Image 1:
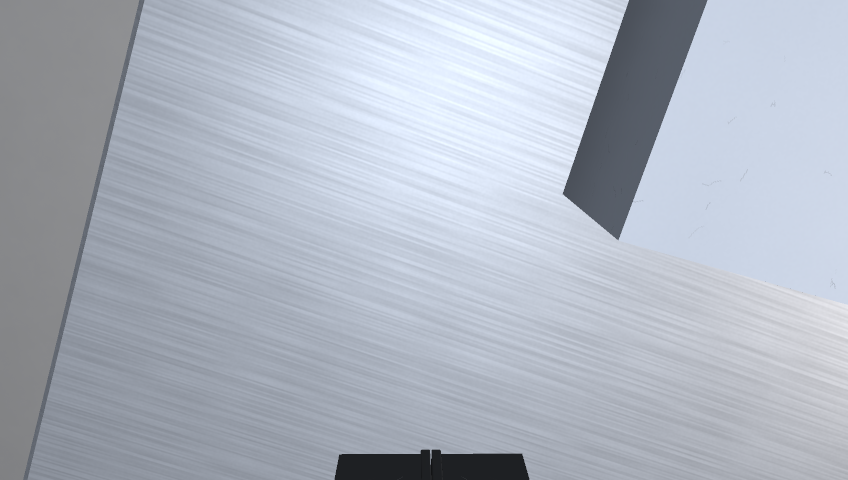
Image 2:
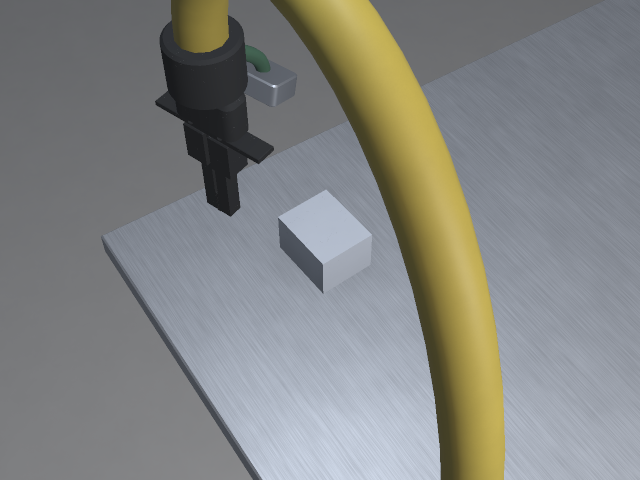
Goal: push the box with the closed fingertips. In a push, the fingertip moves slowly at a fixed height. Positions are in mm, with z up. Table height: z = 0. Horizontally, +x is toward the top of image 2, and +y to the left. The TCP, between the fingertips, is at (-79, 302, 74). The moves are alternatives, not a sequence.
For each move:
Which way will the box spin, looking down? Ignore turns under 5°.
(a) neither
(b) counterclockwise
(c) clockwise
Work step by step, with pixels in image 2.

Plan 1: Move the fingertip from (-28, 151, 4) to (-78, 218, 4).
Center of mass: (324, 241)
Path: (374, 211) to (310, 249)
Looking along the push, its line passes 13 mm right of the center of mass.
Pushing on the right turns it counterclockwise.
Answer: b

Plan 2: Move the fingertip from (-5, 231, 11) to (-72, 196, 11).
Center of mass: (324, 241)
Path: (299, 191) to (332, 240)
Looking along the push, its line passes 13 mm left of the center of mass.
Pushing on the left turns it clockwise.
Answer: c

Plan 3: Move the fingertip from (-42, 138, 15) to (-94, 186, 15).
Center of mass: (324, 241)
Path: (388, 215) to (342, 254)
Looking along the push, its line passes 20 mm left of the center of mass.
Pushing on the left turns it clockwise.
Answer: c

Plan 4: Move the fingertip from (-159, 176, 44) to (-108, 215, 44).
Center of mass: (324, 241)
Path: (354, 290) to (313, 248)
Looking along the push, its line passes 23 mm left of the center of mass.
Pushing on the left turns it clockwise.
Answer: c
